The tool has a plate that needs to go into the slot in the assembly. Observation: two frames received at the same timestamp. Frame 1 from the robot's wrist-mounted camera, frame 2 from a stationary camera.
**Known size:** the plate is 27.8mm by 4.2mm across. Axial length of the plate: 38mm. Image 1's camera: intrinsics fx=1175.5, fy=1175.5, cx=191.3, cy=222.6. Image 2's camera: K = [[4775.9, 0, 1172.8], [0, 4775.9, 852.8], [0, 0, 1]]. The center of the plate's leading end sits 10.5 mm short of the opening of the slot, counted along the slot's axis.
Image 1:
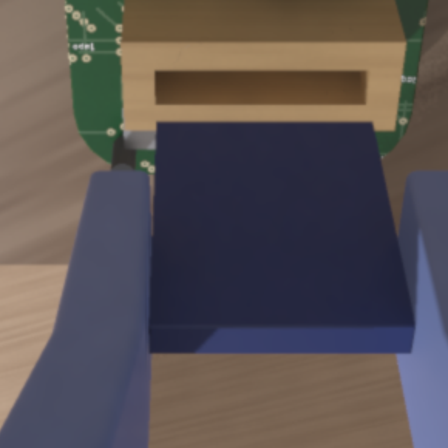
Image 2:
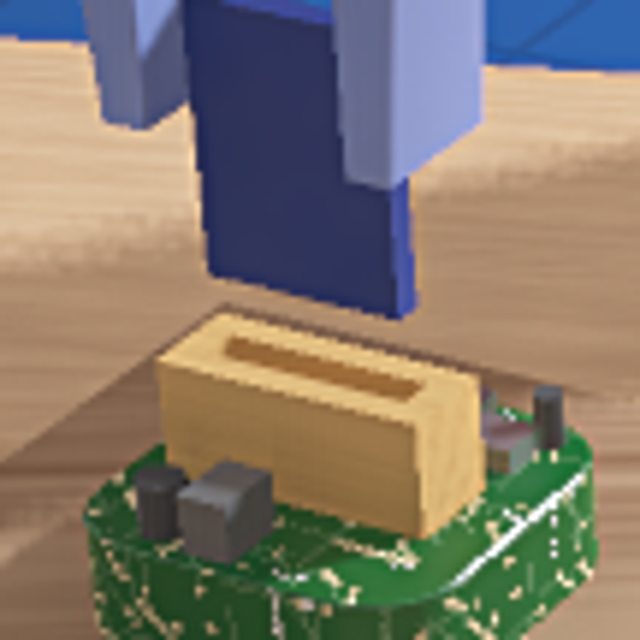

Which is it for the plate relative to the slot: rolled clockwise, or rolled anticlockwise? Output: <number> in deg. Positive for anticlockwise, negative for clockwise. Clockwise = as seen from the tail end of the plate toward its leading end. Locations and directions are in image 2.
0.0
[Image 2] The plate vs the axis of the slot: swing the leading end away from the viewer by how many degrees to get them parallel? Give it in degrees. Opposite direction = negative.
0.1
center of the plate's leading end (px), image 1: (263, 133)
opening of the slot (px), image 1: (261, 87)
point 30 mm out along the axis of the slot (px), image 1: (273, 228)
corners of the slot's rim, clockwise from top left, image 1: (154, 70), (370, 70), (366, 104), (155, 104)
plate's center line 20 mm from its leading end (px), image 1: (272, 232)
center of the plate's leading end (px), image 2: (312, 292)
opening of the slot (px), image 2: (316, 368)
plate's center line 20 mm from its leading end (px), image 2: (298, 143)
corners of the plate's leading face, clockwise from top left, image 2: (207, 276), (226, 262), (417, 308), (399, 322)
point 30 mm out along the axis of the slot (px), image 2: (297, 148)
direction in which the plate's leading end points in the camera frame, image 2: [-0.02, 0.83, 0.55]
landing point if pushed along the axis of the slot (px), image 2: (318, 367)
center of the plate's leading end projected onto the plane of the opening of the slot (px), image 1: (260, 89)
